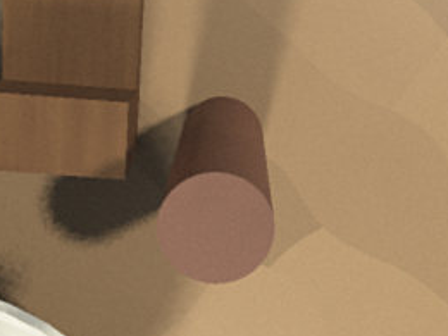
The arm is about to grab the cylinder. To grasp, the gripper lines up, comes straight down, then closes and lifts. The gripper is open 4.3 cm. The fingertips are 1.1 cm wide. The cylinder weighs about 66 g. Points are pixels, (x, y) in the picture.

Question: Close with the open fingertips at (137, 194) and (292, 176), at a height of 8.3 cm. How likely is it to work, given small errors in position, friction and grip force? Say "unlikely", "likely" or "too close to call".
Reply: likely
